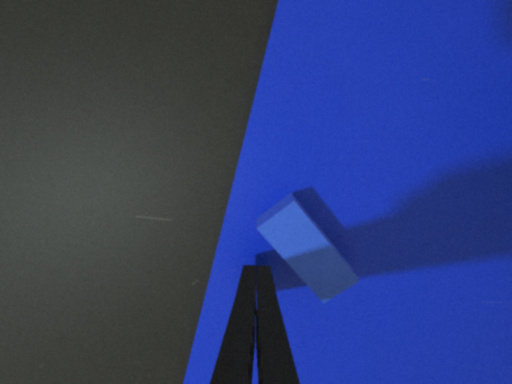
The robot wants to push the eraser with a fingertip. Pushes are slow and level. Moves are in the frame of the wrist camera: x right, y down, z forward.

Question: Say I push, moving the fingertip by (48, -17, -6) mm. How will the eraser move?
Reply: It slides, and turns counterclockwise by about 50° (seen from above).
